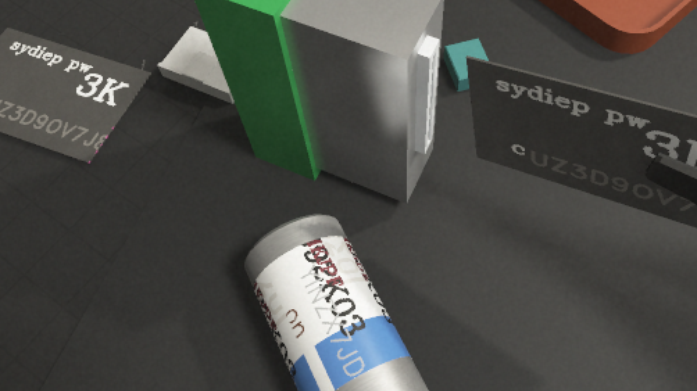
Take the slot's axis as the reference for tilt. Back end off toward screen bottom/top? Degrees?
Toward screen top, 3°

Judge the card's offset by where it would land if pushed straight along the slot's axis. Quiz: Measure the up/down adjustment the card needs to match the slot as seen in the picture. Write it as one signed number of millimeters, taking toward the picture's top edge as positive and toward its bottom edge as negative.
-2.1 mm

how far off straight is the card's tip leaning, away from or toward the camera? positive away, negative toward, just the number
+10°

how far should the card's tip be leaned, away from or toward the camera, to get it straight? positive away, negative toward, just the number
-10°

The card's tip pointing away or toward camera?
away
